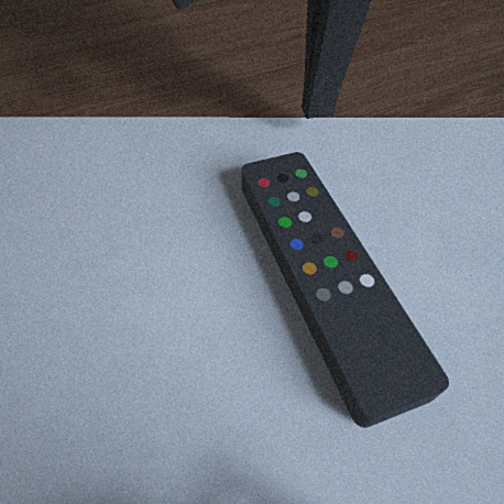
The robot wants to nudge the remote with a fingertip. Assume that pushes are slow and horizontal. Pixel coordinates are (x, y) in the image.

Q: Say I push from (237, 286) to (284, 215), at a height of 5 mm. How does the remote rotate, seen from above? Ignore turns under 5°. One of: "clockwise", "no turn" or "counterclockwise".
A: clockwise
